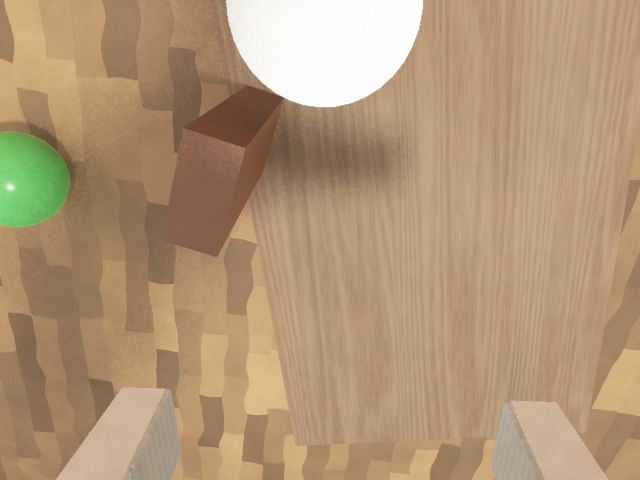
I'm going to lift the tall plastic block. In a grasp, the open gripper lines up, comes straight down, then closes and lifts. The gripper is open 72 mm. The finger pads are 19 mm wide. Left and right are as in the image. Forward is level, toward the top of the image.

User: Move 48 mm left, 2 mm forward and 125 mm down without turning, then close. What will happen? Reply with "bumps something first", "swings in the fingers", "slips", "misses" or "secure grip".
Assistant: secure grip

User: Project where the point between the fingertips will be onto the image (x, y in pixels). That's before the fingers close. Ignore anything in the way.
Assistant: [236, 209]

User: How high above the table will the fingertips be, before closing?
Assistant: 95 mm

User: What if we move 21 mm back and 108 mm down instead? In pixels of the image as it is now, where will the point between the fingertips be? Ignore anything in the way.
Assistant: [337, 272]

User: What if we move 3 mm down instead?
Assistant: [334, 416]

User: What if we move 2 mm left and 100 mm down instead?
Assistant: [334, 239]

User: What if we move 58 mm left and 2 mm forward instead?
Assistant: [80, 410]

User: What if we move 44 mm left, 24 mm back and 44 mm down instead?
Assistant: [205, 372]

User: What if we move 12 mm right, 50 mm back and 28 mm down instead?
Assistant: [371, 473]
